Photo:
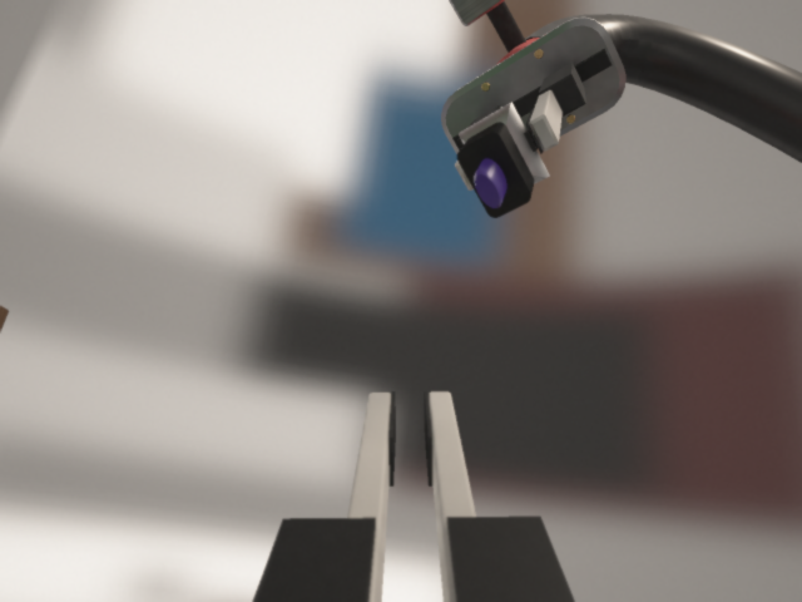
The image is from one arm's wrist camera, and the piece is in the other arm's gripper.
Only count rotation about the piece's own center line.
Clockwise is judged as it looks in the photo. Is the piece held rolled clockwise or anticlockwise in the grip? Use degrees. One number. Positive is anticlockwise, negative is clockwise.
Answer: 0
